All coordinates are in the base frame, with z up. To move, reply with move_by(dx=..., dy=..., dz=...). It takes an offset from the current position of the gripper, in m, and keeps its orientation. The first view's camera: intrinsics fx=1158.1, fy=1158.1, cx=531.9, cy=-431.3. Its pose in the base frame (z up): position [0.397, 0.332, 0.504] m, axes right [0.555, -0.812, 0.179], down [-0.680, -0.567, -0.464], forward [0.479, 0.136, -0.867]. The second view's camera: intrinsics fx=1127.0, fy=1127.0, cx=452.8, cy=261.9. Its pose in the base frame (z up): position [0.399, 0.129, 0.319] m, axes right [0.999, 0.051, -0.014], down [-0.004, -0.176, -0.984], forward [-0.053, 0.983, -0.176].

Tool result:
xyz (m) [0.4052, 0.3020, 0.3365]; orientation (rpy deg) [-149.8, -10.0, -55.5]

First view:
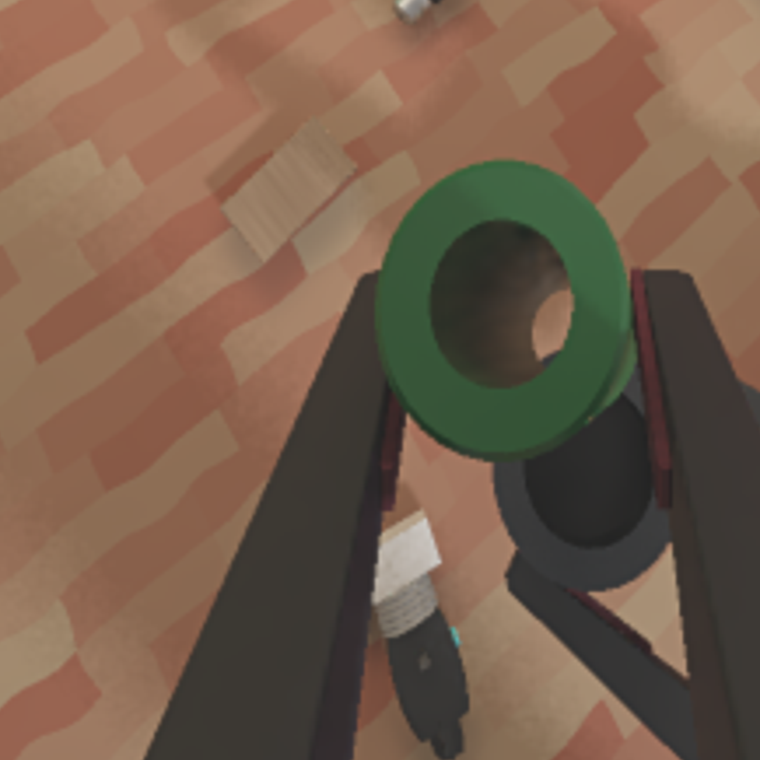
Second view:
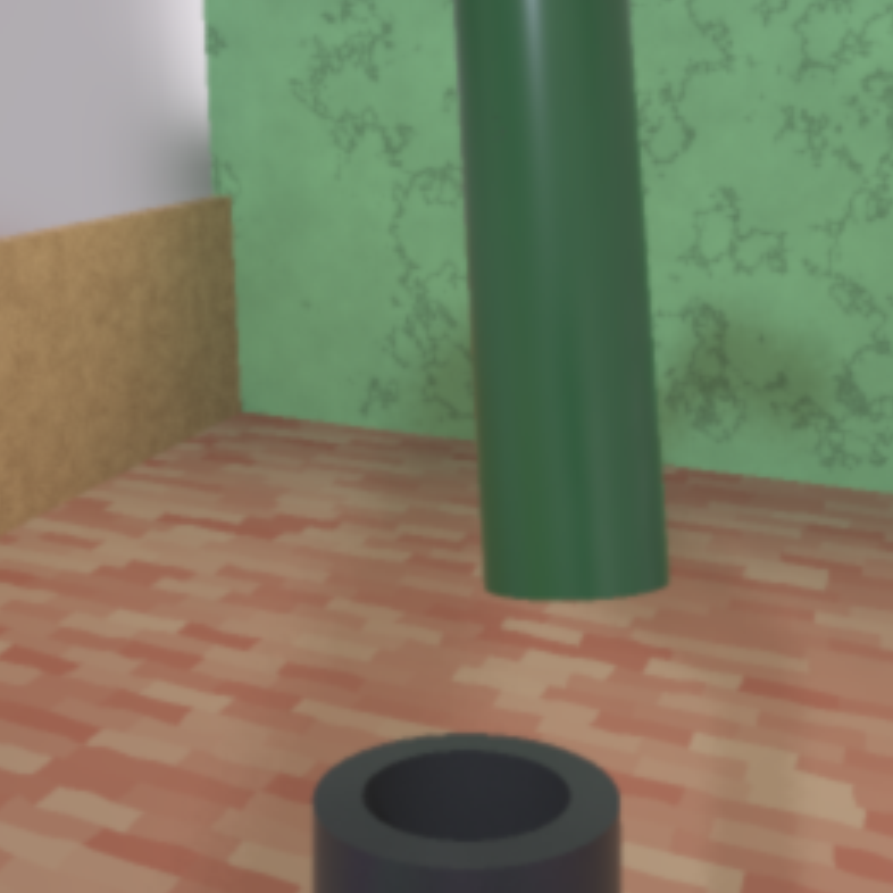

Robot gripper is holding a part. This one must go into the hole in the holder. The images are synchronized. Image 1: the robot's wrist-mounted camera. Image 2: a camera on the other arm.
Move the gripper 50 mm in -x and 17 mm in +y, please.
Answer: move_by(dx=-0.0500, dy=0.0170, dz=0.0000)
